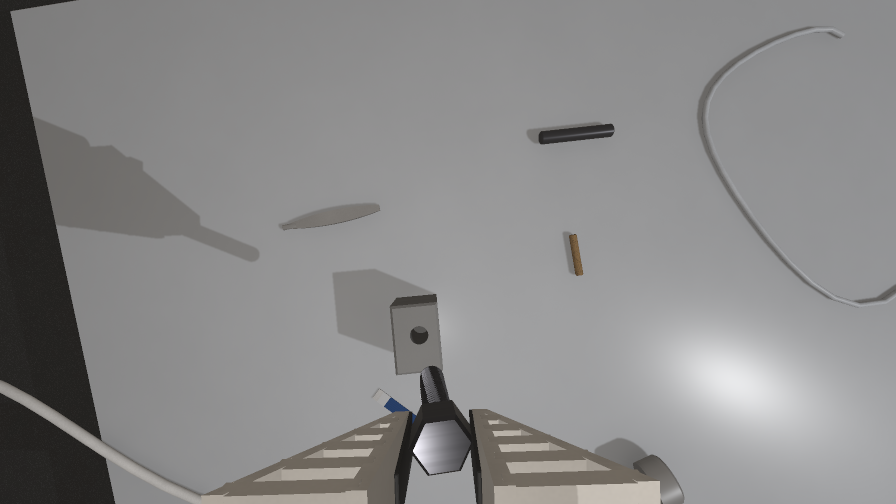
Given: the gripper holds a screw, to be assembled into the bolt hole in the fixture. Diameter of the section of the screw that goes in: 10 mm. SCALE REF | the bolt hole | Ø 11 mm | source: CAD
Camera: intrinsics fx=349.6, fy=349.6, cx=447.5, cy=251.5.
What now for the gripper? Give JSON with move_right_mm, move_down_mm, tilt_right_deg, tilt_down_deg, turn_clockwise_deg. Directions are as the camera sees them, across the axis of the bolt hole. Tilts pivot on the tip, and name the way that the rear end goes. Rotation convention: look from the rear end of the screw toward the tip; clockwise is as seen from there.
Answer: {"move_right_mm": -7.8, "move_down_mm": -1.6, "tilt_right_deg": -3, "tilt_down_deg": 0, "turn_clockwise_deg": 0}
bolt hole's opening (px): [419, 335]
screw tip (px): [431, 377]
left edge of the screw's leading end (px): [419, 377]
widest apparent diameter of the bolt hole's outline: 18 px
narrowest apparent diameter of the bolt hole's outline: 18 px
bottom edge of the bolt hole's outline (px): [419, 344]
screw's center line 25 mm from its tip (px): [435, 403]
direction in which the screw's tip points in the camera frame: [-0.10, -0.01, 0.99]

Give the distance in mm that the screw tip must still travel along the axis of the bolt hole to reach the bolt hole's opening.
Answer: Hard to tell when looking along the axis: about 48 to 70 mm. A look from the side would help.
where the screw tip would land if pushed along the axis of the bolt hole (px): [432, 337]
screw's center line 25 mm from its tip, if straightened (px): [431, 403]
